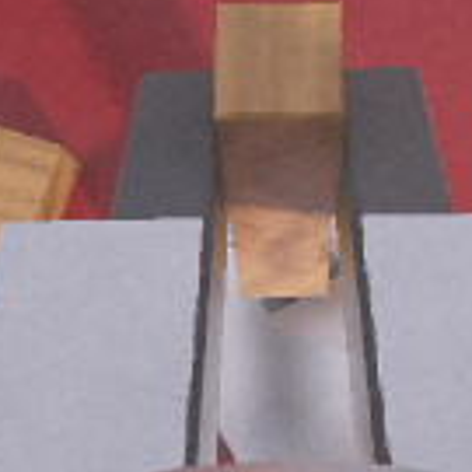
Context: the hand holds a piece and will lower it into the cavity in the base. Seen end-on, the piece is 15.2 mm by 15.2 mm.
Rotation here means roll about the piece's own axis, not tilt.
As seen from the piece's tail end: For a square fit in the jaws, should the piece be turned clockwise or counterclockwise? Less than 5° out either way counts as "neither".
neither

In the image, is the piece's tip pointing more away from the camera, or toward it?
away
